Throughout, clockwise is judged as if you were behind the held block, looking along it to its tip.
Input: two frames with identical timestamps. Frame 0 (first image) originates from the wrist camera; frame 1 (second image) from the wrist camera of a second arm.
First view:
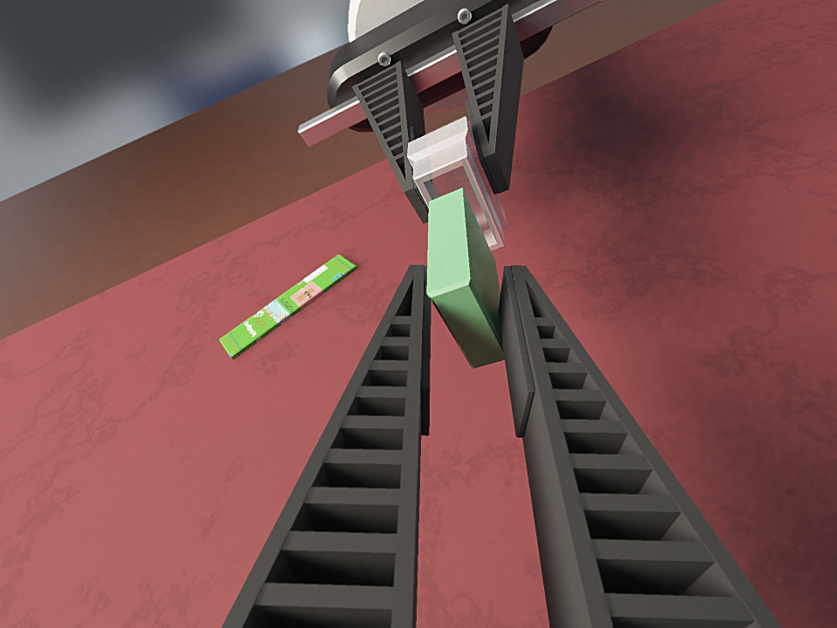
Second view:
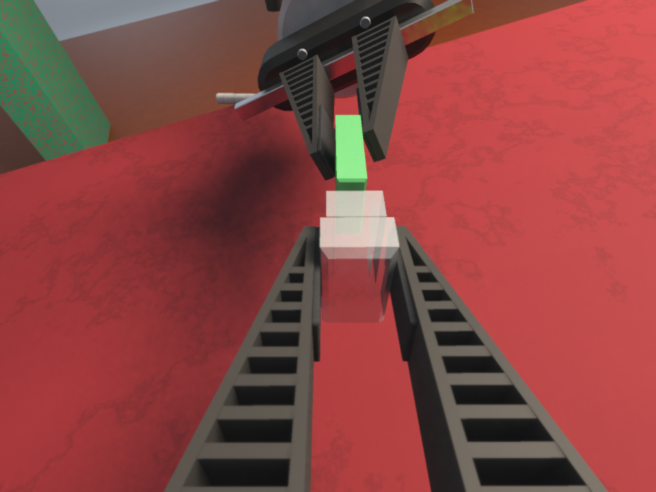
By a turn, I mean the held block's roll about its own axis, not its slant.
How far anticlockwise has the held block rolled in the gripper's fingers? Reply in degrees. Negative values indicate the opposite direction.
24.9
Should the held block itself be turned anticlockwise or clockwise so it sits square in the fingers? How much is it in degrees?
24.9° clockwise
